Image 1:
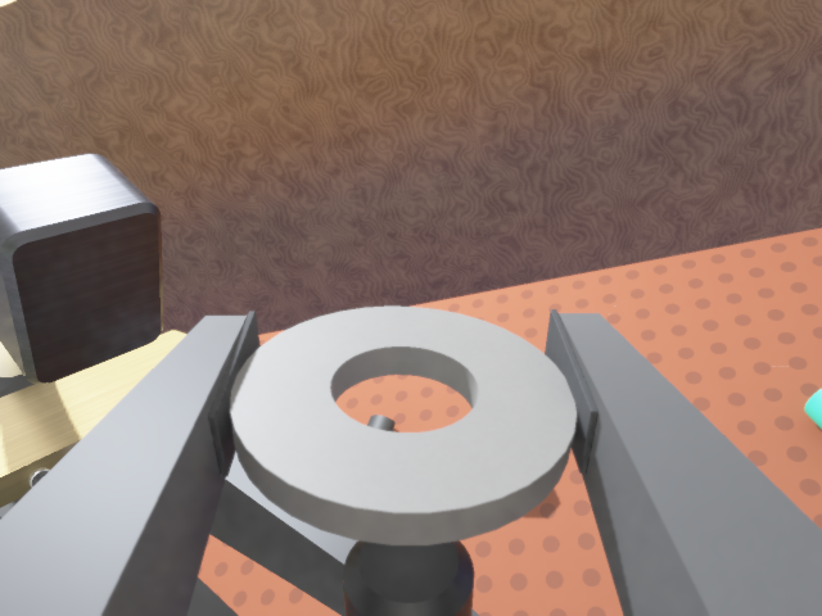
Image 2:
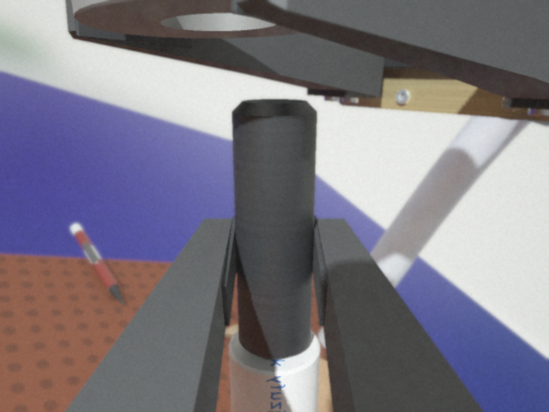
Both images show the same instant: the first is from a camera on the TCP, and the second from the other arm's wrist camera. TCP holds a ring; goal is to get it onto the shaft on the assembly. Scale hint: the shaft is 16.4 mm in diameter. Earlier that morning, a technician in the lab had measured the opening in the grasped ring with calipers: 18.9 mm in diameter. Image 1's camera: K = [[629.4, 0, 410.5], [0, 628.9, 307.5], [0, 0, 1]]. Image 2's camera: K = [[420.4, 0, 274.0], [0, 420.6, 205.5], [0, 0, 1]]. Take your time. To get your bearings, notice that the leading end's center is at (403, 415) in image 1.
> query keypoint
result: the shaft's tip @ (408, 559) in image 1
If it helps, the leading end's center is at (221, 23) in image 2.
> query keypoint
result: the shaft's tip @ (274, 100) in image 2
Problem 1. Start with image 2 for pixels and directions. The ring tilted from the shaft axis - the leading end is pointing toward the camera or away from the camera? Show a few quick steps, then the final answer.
If it were straight, the ring would be seen about 95° from end-on
It's seen about 98° from end-on
Its back end leans 98 - 95 = 3° away from the camera, so its leading end points toward the camera
=> Toward
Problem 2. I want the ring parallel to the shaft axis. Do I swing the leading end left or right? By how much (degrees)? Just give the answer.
1° left
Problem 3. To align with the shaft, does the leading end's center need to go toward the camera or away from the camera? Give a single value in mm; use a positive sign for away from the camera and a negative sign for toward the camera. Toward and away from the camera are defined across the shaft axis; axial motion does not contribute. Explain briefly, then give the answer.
Image 2: leading end at (221, 23), shaft at (274, 100)
Image 1: leading end at (403, 415), shaft at (408, 559)
Let g be the gap along the axis, d the offset away from image 2's camera, and s the offset to the right in image 2
s ≈ -9.0 mm
In image 2 it looks 12.1 mm out along the axis: 1.0 g + 0.07 d = 12.1
In image 1 it looks -0.7 mm across the axis (right is positive): 0.77 d - 0.64 s = -0.7
Solving: g = 12.7 mm, d = -8.4 mm
=> 8.4
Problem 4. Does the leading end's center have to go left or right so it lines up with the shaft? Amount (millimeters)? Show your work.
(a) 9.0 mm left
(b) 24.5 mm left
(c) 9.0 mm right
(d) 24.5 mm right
Leading end at (221, 23), shaft at (274, 100)
Gap along the axis ≈ 12.7 mm
Pushed straight on, it lands at (224, 104)
Its miss has a component of 50.0 px left
Scale that way ≈ 5.57 px/mm
Offset = 50.0 / 5.57 = 9.0 mm
=> c
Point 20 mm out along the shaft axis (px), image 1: (408, 430)
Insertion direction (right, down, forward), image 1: [0.00, 0.89, 0.46]
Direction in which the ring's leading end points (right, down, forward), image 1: [-0.05, 0.88, 0.47]
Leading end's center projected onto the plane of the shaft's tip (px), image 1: (403, 488)
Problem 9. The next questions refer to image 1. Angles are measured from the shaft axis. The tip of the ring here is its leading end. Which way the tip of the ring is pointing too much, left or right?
It points too much to the left.
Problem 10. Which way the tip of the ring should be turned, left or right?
It should be turned to the right.
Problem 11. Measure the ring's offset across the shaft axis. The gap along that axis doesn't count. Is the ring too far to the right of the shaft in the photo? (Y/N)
N
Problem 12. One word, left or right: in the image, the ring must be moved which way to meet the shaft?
right
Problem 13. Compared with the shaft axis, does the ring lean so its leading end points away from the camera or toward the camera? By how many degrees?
0°
